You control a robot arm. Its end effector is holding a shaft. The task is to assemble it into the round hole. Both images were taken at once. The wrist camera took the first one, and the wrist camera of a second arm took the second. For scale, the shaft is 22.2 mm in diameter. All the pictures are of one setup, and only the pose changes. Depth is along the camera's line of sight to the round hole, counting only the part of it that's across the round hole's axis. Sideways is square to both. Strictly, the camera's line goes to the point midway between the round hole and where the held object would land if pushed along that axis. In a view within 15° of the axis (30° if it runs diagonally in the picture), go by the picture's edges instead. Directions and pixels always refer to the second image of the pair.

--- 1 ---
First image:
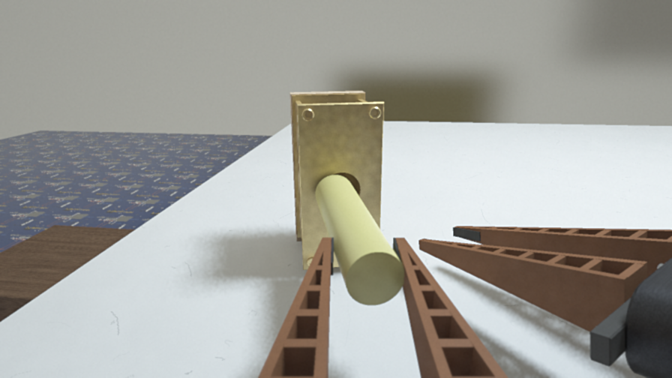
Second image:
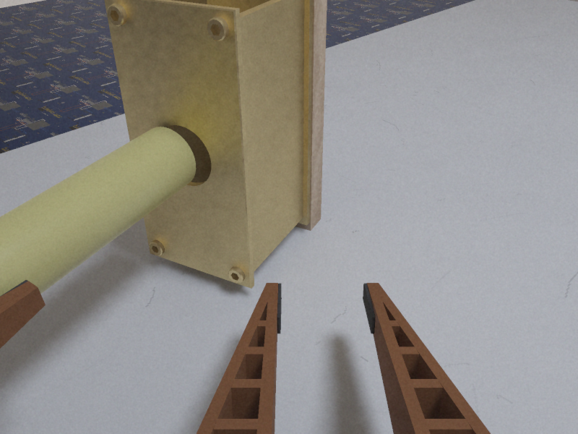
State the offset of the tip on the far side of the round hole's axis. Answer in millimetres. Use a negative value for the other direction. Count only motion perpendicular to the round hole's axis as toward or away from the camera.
+4.0

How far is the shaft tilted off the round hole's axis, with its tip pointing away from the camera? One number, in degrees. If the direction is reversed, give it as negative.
0.0

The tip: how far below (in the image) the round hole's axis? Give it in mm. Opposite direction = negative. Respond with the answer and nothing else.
-2.5
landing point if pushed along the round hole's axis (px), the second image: [172, 154]

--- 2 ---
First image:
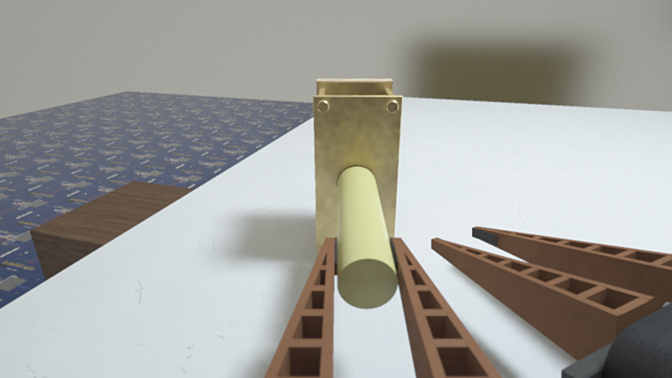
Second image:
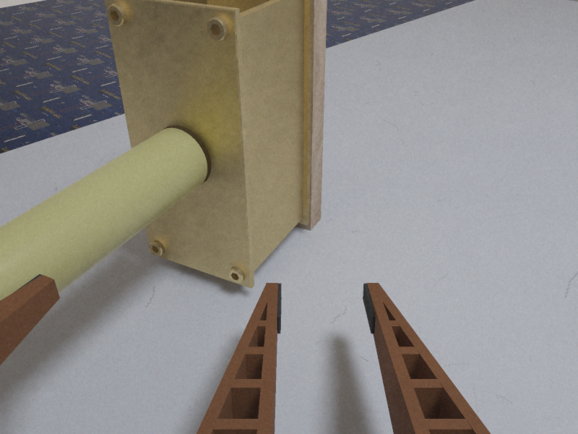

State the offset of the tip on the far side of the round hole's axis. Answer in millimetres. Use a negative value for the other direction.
-0.2

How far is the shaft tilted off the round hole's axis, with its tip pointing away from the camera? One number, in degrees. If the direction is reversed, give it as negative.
0.0

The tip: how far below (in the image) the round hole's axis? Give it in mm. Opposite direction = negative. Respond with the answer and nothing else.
0.0
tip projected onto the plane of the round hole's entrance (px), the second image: [183, 156]

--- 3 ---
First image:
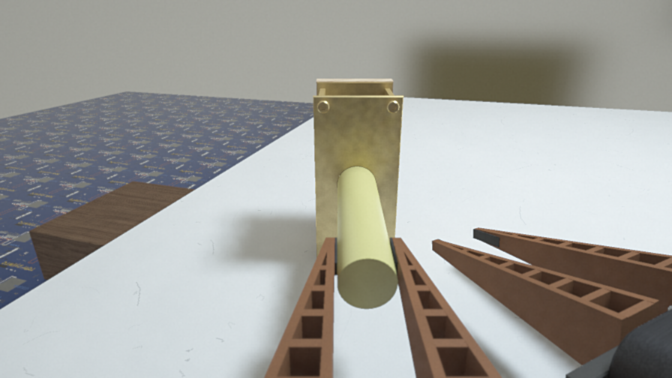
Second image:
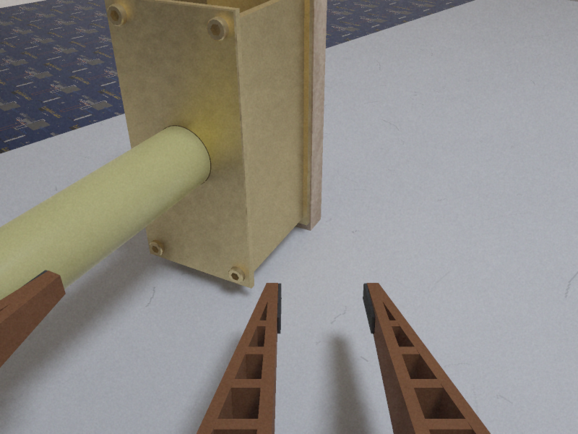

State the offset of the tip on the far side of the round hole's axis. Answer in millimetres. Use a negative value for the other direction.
0.0

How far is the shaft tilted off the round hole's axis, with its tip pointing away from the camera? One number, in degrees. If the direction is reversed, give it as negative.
0.0

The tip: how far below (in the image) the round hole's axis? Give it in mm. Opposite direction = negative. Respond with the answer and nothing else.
0.0
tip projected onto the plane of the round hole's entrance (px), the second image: [183, 156]

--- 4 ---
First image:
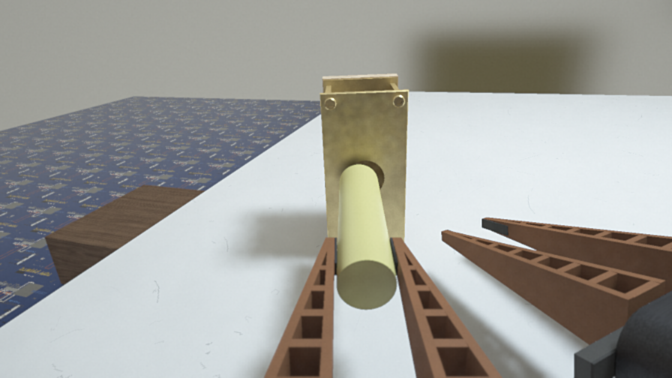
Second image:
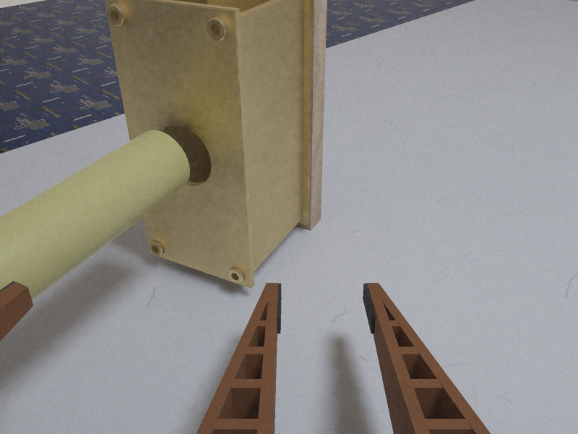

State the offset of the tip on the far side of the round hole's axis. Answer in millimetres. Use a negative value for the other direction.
+3.3

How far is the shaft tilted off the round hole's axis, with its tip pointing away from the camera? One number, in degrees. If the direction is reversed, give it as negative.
-0.8

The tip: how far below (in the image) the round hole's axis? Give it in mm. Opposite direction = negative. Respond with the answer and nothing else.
-2.6
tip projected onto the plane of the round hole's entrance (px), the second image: [173, 153]
